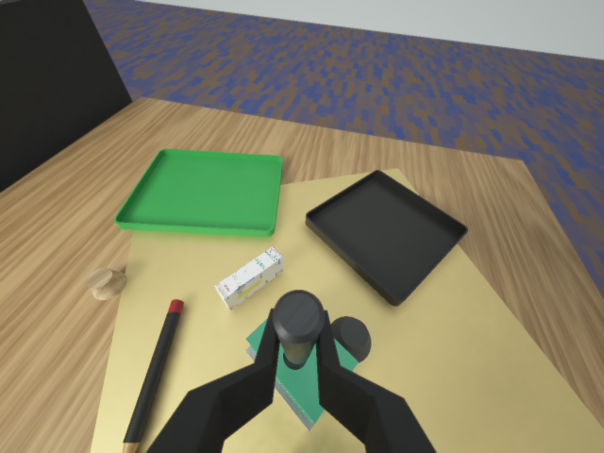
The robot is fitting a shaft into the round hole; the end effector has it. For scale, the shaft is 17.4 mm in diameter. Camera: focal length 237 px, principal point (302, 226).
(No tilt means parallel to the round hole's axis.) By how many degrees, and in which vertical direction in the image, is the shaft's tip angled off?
4° up
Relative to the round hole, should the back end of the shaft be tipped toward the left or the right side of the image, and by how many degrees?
Toward the right side, 2 degrees
